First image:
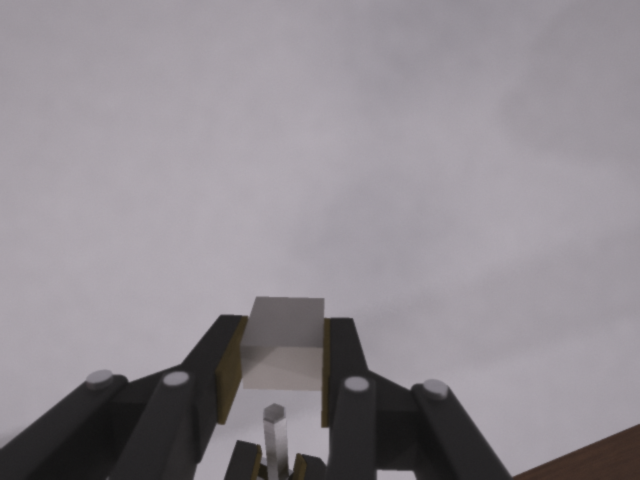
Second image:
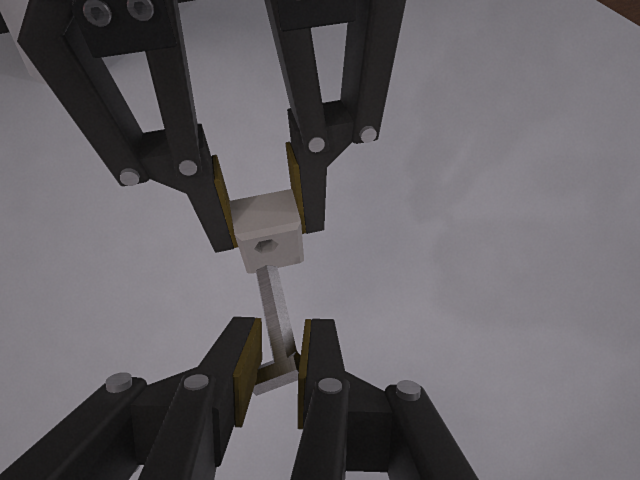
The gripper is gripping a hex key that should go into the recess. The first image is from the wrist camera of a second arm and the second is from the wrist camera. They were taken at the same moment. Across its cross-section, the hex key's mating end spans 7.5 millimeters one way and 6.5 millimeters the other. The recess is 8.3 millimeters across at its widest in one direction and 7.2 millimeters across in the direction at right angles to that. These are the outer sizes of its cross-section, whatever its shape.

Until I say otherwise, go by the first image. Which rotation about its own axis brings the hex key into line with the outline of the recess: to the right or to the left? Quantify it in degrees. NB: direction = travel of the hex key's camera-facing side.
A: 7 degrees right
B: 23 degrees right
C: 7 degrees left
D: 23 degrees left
B
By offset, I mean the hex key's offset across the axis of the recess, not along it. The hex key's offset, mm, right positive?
-1.9 mm
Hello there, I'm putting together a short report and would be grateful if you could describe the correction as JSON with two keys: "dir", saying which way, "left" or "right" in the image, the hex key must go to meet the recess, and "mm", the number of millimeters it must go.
{"dir": "right", "mm": 1.9}
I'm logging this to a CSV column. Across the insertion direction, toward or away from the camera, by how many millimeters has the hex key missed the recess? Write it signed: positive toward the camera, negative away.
3.0
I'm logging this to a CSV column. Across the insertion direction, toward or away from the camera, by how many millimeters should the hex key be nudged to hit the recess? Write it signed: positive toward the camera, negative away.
-3.0
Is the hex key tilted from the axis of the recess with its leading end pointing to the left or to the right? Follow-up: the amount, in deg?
Left, 1 degree
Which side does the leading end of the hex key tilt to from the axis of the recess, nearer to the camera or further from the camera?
Nearer
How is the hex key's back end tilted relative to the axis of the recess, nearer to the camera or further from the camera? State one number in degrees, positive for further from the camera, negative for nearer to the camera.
3
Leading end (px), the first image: (274, 412)
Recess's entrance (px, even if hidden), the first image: (279, 375)
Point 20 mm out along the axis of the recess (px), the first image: (281, 426)
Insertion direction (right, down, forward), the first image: [0.01, -0.92, -0.39]
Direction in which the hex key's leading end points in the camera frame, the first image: [0.00, -0.90, -0.45]
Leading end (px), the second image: (266, 270)
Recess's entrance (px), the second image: (266, 246)
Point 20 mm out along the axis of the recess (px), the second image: (277, 299)
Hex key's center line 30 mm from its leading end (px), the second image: (287, 365)
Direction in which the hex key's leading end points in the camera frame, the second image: [-0.25, -0.83, 0.50]
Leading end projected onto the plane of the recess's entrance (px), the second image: (260, 241)
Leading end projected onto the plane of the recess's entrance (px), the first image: (273, 383)
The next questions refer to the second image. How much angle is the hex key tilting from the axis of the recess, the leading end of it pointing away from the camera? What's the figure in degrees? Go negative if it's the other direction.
-3
